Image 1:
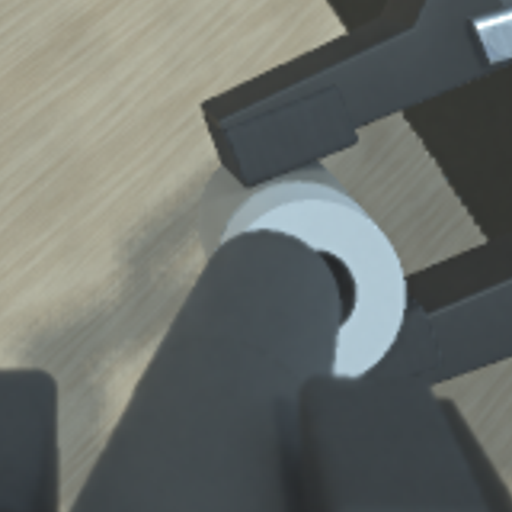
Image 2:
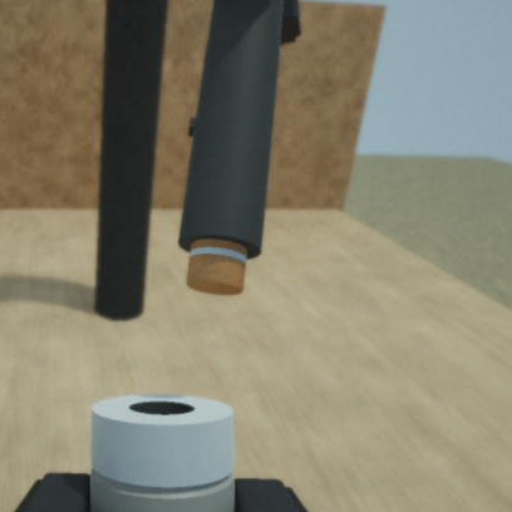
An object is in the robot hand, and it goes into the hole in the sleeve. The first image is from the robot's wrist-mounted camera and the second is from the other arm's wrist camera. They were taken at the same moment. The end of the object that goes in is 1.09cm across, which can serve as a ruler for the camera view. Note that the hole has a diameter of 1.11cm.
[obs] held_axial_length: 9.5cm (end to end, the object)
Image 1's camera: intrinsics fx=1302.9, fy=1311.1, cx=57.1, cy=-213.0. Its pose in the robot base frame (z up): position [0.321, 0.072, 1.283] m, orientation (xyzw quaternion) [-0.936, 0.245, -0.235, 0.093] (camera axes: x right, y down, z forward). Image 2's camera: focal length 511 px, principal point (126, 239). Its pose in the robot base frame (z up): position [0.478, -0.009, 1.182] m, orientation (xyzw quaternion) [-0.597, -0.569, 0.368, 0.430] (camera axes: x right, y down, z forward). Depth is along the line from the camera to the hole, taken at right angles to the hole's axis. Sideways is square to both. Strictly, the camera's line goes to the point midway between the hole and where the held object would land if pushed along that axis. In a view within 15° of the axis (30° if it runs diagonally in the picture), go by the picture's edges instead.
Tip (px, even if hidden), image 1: (274, 285)
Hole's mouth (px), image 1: (314, 292)
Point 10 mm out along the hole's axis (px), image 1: (328, 318)
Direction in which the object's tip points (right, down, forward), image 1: [0.24, 0.13, 0.96]
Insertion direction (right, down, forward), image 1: [0.01, 0.06, 1.00]
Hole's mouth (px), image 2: (161, 407)
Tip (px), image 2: (214, 288)
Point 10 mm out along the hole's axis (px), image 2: (161, 349)
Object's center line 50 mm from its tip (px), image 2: (240, 66)
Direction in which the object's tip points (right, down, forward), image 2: [-0.16, 0.94, -0.29]
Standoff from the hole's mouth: 21.0 mm
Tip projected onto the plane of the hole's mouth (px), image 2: (215, 402)
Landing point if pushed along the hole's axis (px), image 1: (250, 236)
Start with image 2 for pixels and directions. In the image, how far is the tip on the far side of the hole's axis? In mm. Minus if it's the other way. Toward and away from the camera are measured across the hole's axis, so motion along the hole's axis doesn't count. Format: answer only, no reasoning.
+5.9
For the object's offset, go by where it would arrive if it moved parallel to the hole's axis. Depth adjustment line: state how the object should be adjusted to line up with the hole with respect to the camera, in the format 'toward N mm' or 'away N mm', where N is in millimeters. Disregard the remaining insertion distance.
toward 5.9 mm
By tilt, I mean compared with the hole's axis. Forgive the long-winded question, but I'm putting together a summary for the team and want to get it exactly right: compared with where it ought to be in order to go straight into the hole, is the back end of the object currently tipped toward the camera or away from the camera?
Away
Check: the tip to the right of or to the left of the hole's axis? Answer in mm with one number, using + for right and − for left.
+9.7
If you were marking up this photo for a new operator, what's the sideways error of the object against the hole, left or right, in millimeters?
Right, 9.7 mm
